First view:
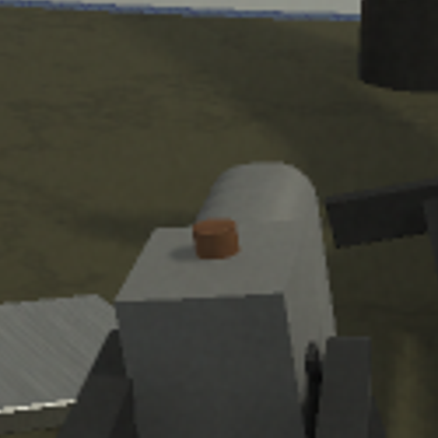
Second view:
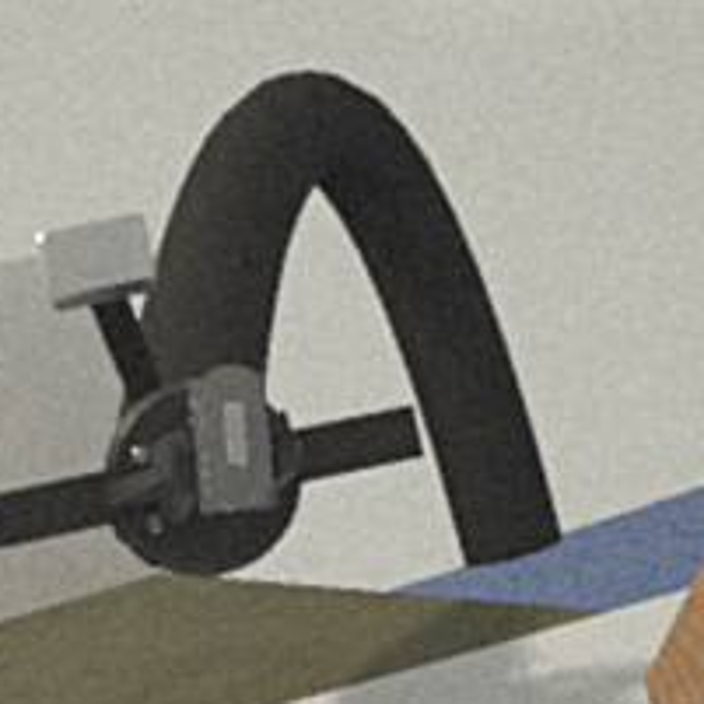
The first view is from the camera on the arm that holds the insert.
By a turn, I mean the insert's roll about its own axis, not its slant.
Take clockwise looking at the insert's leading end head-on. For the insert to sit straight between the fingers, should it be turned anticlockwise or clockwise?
Anticlockwise
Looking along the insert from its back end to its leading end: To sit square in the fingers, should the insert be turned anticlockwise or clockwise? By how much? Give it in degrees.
7° clockwise
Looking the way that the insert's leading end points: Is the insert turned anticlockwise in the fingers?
Yes
